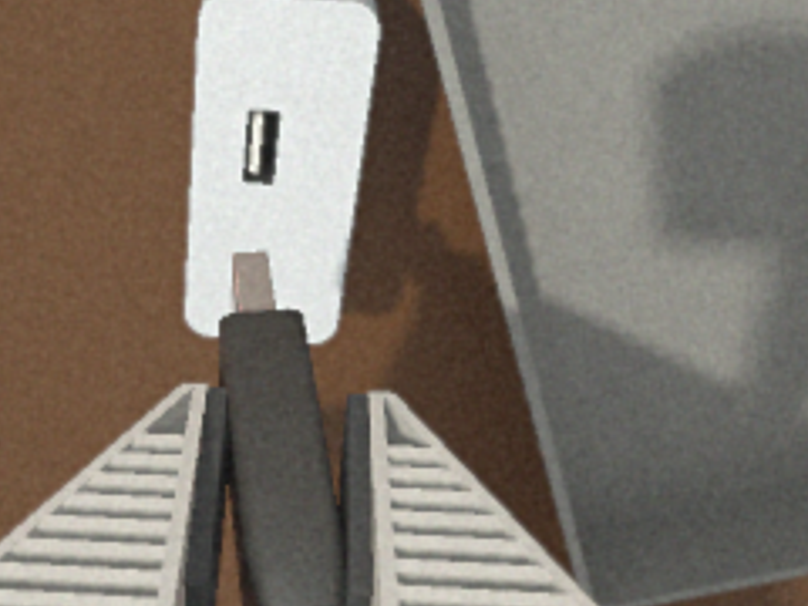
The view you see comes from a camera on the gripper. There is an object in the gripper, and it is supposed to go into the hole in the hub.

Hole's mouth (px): [261, 147]
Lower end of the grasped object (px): [248, 282]
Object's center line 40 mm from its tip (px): [287, 556]
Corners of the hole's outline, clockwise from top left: [247, 108], [281, 111], [274, 185], [242, 182]
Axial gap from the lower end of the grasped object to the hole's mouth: 40.6 mm
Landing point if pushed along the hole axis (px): [257, 148]

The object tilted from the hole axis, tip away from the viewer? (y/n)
No

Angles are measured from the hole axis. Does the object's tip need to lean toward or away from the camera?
It needs to lean away from the camera.

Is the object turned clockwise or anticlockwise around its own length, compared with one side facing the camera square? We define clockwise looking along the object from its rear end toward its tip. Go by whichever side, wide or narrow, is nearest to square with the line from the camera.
Clockwise

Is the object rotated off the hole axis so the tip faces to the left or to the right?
Left

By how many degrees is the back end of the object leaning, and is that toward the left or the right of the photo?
8.8°, toward the right.
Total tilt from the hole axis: 18.6°
